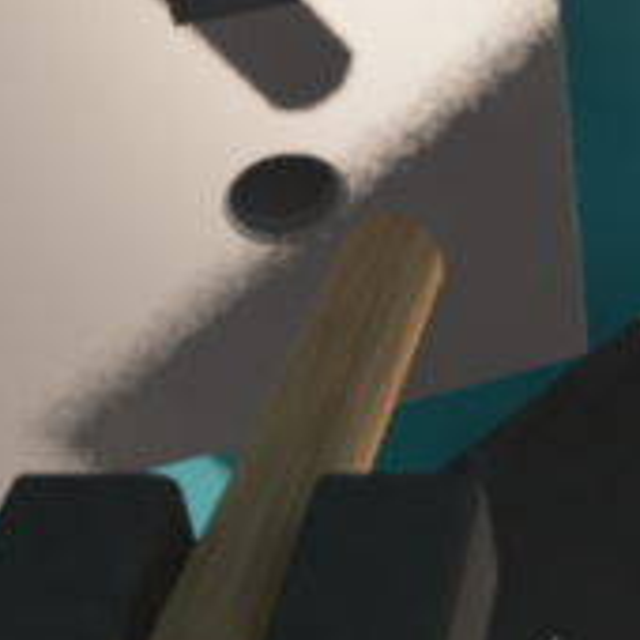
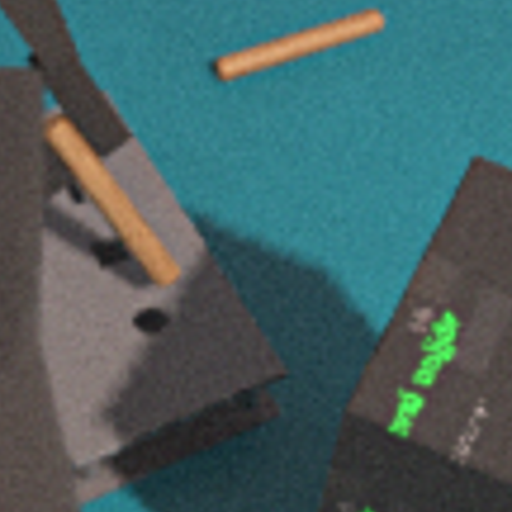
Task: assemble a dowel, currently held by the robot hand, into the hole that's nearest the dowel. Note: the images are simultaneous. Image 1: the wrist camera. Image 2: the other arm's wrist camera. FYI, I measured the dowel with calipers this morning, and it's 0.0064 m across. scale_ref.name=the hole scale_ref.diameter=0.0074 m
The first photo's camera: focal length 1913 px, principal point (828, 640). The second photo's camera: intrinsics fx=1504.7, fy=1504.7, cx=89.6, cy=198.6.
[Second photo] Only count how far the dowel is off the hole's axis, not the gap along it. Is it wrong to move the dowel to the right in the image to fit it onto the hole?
Yes
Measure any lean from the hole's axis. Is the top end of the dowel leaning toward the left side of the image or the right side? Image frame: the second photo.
Left side
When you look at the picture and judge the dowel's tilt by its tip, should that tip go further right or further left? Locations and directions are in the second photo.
The tip should go further left.
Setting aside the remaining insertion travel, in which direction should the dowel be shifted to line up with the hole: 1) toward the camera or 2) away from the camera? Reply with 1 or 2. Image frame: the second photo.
1
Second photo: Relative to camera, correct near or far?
Near
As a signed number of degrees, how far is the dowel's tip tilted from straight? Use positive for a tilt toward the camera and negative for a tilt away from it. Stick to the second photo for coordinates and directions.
+11.4°
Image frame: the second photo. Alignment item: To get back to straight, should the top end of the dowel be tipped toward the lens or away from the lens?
The top end should be tipped 11.4° toward the lens.
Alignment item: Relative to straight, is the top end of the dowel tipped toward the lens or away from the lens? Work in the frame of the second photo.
The top end is tipped 11.4° away from the lens.
